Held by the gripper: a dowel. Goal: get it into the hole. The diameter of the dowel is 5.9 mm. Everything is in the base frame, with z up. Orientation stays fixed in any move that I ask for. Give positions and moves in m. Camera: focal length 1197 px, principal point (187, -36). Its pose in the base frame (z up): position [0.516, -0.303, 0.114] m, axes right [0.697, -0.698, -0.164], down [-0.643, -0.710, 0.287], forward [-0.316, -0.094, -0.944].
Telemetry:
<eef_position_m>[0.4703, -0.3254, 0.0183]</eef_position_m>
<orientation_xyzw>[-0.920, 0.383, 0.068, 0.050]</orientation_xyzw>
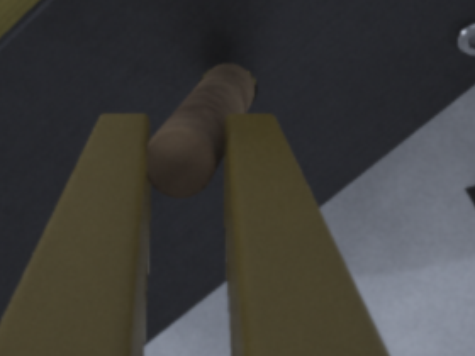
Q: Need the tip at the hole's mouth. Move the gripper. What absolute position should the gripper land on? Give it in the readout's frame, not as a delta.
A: [0.4691, -0.3259, 0.0158]
